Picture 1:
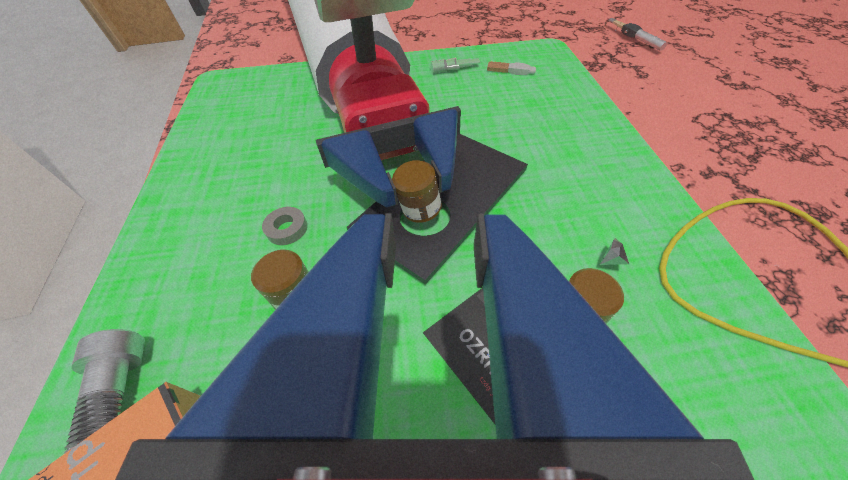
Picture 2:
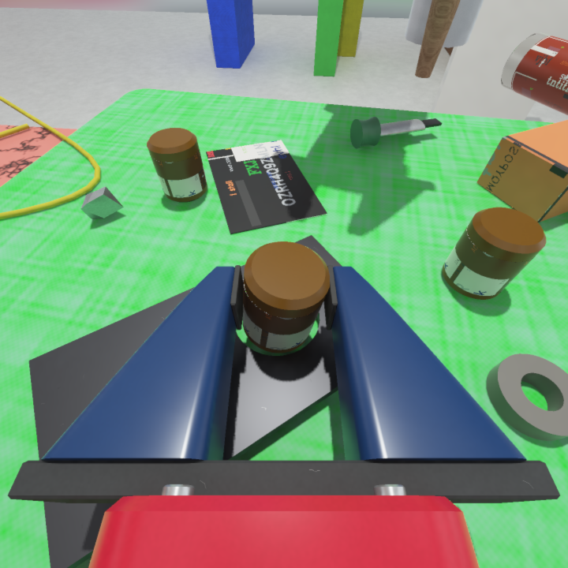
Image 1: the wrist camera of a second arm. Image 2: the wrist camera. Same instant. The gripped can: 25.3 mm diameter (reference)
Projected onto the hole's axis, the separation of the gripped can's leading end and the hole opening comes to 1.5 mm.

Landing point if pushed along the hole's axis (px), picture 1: [422, 210]
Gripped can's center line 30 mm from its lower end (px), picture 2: [287, 272]
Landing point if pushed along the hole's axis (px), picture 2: [276, 325]
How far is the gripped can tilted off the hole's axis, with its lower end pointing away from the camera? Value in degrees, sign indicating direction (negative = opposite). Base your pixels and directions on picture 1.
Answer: +0.6
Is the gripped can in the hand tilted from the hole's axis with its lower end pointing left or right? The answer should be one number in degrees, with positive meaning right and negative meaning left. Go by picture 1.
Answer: +7.5
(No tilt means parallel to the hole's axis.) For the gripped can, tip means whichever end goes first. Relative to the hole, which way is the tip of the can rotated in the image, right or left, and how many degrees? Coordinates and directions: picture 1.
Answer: Right, 7.5 degrees
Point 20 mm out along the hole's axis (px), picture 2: [275, 283]
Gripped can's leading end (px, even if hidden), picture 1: [422, 208]
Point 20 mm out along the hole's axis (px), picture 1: [423, 193]
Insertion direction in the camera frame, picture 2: [0.00, 0.62, 0.79]
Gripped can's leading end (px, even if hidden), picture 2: [276, 323]
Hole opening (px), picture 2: [276, 315]
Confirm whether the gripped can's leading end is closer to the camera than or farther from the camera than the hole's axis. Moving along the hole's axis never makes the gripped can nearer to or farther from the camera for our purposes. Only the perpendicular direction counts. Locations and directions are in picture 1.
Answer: Farther
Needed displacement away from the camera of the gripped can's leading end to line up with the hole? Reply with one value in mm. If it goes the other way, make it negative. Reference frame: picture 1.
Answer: -4.0
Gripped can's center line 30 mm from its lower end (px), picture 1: [413, 175]
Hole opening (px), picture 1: [424, 215]
